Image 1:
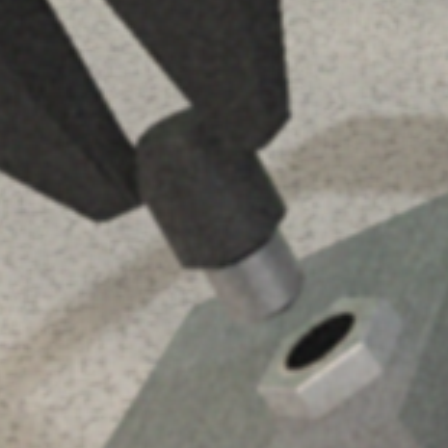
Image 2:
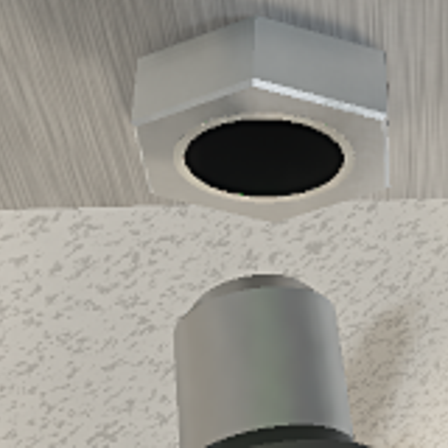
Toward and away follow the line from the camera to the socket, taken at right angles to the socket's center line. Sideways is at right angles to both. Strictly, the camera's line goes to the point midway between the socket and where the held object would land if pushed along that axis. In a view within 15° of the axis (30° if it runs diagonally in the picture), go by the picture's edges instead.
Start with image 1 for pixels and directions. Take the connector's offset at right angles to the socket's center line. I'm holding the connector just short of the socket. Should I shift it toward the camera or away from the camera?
I should shift it away from the camera.

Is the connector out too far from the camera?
No

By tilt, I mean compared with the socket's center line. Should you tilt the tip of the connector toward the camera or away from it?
toward

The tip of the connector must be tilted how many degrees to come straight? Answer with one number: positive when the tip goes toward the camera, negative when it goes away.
+5°

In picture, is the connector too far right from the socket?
No

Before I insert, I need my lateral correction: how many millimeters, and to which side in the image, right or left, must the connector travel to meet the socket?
2.4 mm, right

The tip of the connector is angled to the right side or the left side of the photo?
It is angled to the left side.

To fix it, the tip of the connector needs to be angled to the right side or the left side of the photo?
It needs to be angled to the right side.

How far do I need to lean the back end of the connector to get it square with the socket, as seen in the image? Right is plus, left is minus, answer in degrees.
-7°
